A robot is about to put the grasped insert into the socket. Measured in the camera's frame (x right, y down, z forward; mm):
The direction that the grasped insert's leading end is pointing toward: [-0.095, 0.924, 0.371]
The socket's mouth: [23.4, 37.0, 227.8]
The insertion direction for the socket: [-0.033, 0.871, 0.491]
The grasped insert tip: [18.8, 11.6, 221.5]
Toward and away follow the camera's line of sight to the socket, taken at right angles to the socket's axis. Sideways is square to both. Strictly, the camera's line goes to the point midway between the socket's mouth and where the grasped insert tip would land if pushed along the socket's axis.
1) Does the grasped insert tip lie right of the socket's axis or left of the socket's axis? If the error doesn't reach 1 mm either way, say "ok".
Left
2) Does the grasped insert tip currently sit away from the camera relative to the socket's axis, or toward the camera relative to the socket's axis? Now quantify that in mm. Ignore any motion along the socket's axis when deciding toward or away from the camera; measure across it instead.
Away, 6 mm
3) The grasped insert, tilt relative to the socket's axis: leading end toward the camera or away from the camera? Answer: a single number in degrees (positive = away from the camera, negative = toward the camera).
-8
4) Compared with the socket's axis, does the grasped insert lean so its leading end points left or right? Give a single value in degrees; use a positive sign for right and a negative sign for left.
-2
